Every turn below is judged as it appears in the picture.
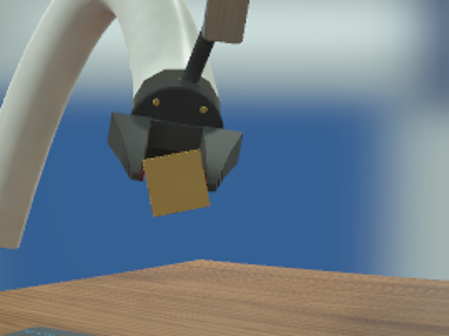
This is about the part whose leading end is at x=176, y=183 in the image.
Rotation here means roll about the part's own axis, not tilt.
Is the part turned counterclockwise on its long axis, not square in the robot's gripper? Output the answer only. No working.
Yes
